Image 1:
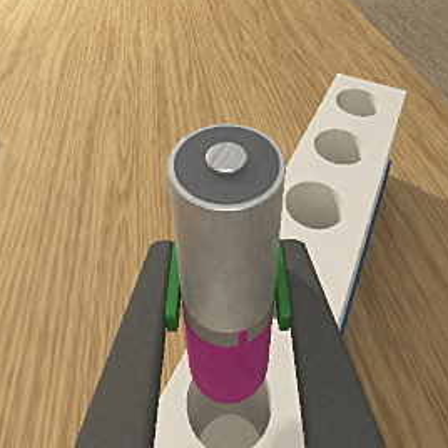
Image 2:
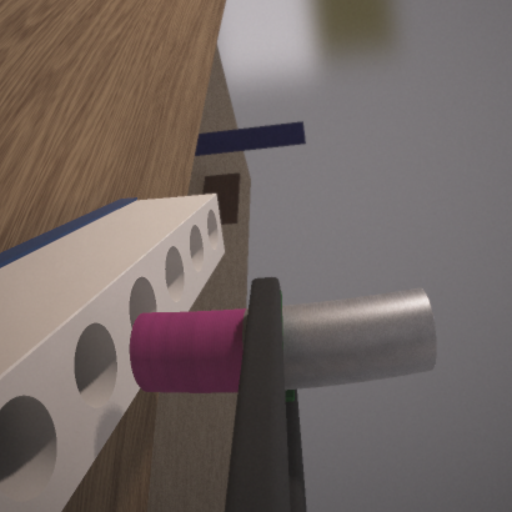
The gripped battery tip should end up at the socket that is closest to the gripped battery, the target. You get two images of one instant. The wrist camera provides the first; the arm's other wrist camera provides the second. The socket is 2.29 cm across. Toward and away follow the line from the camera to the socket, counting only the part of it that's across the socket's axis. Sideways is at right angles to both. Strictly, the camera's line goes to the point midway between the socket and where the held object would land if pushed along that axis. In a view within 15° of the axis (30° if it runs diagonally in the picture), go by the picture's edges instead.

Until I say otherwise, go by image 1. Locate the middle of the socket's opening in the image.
(229, 399)
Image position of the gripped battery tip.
(228, 356)
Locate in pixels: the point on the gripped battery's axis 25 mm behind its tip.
(228, 302)
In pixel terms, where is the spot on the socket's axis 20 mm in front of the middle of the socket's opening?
(228, 364)
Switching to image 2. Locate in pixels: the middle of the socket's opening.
(97, 365)
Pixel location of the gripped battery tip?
(145, 352)
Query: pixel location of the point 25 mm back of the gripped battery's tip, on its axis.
(241, 350)
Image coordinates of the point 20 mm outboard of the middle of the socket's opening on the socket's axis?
(168, 369)
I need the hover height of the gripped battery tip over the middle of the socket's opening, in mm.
13
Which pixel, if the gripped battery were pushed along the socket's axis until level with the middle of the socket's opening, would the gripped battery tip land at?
(102, 350)
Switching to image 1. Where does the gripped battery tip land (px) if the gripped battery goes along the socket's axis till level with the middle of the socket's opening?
(228, 378)
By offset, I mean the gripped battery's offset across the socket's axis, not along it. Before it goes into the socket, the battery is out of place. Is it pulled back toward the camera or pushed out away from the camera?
Pushed out
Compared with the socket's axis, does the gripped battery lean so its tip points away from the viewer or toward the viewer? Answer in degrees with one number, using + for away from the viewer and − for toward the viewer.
-1
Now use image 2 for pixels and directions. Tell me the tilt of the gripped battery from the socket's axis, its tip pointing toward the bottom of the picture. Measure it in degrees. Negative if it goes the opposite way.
1
